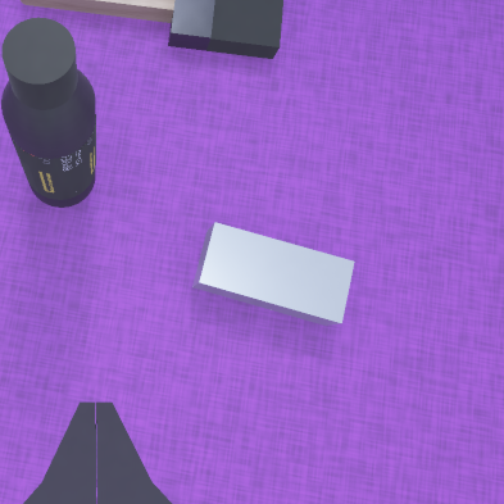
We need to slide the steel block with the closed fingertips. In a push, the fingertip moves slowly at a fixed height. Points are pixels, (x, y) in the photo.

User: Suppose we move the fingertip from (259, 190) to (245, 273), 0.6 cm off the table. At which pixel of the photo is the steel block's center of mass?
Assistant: (270, 274)

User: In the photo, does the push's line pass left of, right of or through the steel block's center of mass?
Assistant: Left of it

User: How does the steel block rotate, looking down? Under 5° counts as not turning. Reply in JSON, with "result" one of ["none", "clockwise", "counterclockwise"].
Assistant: {"result": "counterclockwise"}
